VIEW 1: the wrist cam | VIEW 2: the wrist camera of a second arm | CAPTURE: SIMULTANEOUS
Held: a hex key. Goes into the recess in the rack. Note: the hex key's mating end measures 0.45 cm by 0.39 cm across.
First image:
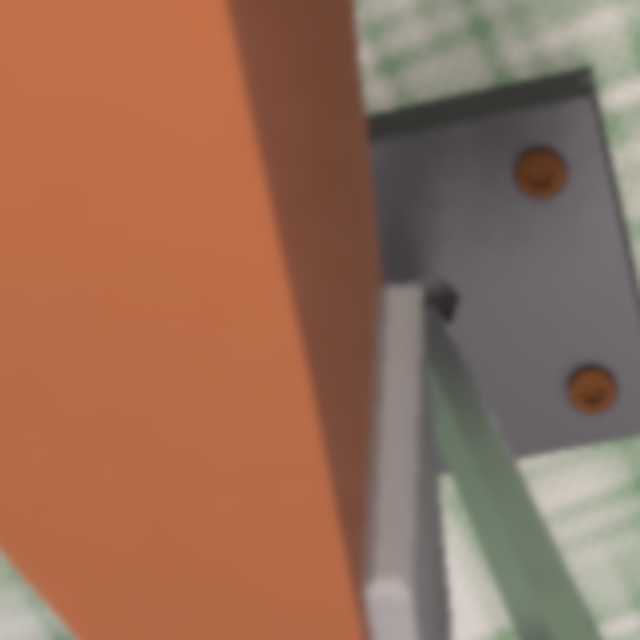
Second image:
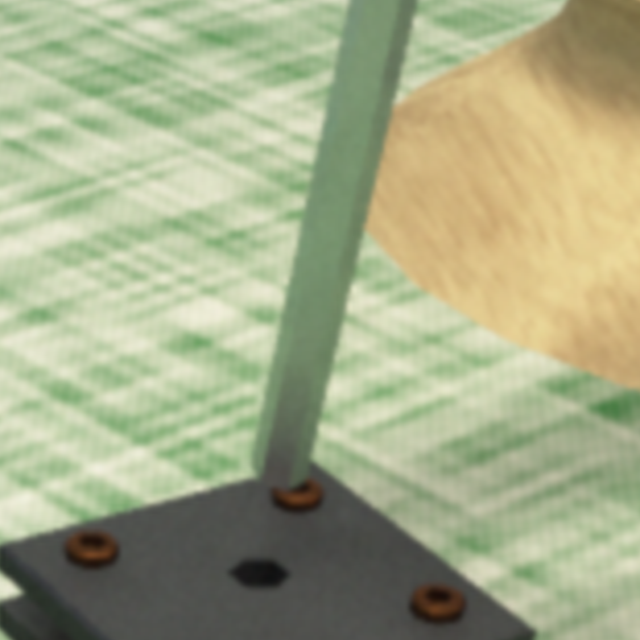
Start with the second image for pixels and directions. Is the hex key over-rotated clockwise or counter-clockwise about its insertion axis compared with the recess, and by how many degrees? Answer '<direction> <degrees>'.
clockwise 12
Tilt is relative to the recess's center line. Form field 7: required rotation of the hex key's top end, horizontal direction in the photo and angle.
Left, 7°
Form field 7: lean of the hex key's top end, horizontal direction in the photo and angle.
Right, 7°
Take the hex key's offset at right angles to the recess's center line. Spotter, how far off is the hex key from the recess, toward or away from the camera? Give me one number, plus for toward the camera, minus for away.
-1 mm
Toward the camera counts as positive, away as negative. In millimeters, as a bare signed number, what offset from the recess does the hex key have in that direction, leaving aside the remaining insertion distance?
-1
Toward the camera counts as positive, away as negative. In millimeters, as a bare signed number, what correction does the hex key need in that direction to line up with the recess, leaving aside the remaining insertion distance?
1
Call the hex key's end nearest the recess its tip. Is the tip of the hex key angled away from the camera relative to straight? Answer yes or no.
yes
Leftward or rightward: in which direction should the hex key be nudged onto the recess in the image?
Leftward
